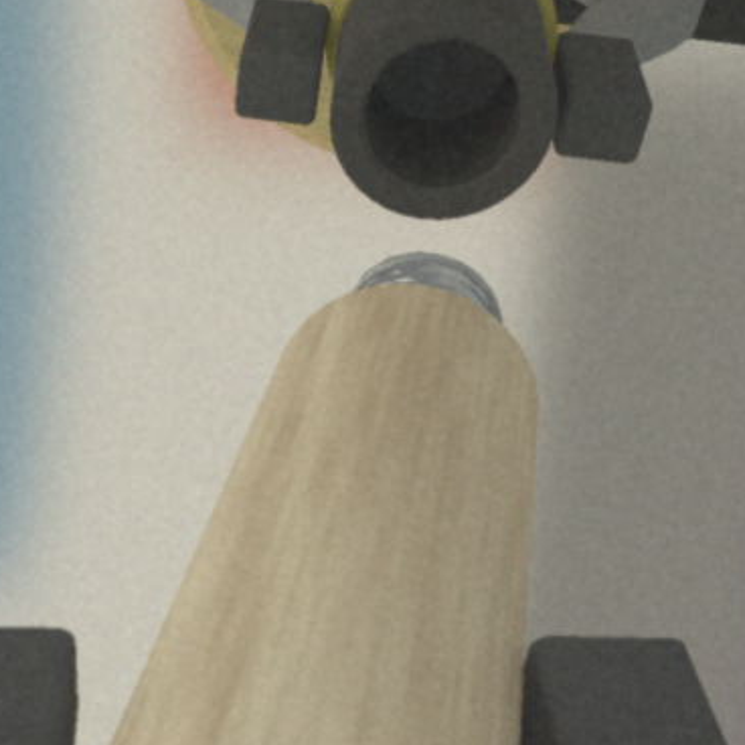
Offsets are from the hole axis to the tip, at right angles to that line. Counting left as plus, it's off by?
2.4 mm
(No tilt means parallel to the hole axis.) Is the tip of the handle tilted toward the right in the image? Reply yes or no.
yes
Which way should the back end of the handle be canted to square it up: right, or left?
It should be canted right.
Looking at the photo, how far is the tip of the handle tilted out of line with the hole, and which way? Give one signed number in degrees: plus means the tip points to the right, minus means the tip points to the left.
5.3°
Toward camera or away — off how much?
8.8 mm away from the camera.
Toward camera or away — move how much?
8.8 mm toward the camera.
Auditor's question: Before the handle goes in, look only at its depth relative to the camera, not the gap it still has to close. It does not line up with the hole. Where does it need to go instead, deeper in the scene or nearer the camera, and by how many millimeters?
Nearer the camera, 8.8 mm
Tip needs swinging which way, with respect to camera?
Toward the camera.
